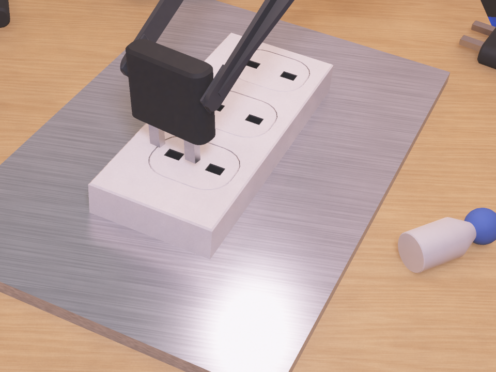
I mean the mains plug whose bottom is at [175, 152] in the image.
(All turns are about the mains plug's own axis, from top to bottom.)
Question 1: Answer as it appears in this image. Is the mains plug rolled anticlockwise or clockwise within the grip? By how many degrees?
0°
